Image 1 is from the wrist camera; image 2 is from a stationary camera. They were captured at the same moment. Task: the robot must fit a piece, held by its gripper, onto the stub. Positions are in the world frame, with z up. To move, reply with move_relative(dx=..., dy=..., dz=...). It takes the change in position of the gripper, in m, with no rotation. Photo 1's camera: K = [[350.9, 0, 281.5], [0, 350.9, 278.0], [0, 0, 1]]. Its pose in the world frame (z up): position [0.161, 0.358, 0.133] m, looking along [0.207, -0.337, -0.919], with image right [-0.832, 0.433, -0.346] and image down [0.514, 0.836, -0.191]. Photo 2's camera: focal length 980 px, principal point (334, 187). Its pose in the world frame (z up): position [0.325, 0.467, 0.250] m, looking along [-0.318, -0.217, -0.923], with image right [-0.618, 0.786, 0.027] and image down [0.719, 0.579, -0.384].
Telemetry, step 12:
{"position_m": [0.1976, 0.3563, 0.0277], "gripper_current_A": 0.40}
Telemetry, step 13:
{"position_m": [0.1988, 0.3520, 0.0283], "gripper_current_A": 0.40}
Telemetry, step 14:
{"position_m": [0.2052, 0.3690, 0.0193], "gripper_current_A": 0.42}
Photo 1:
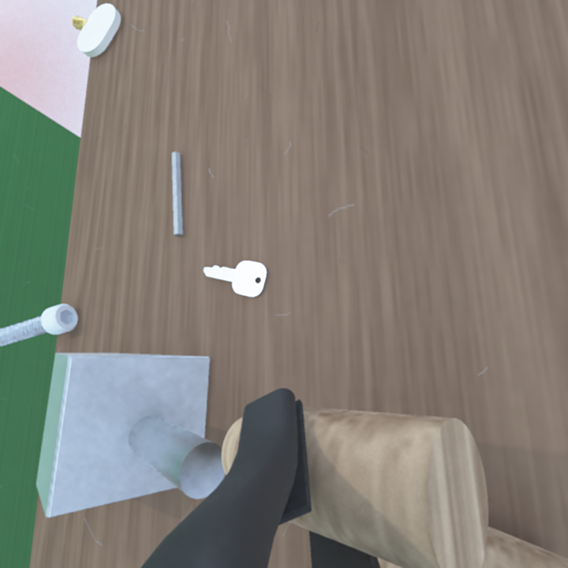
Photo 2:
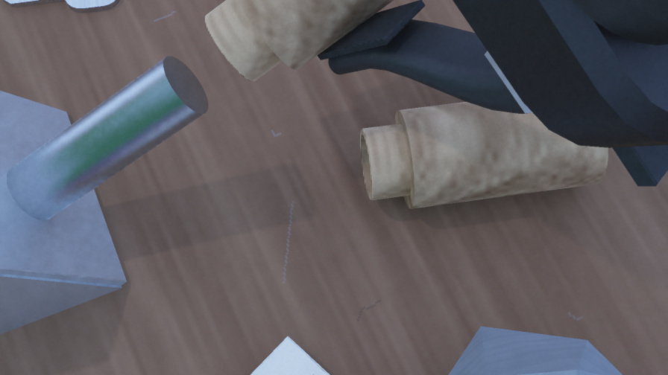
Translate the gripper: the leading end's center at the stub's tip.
move_relative(dx=0.0173, dy=-0.0006, dz=0.0029)
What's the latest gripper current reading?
0.42 A
